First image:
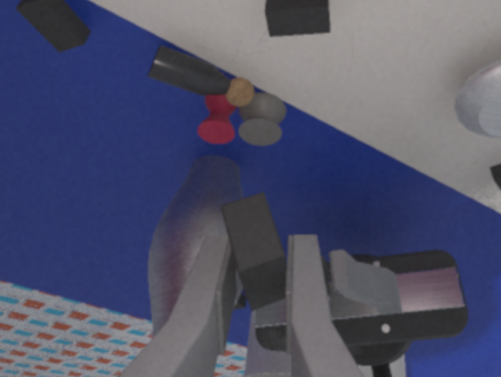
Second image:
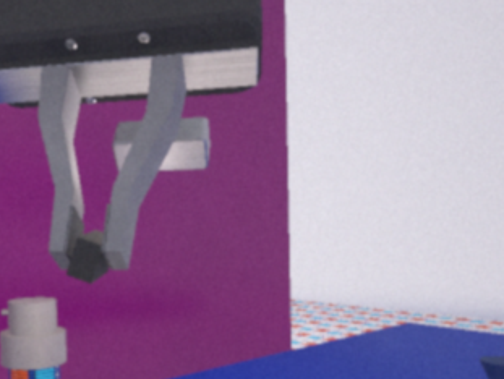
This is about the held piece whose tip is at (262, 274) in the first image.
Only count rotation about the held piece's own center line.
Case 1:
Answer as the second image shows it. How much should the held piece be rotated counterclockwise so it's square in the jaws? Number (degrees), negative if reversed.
20
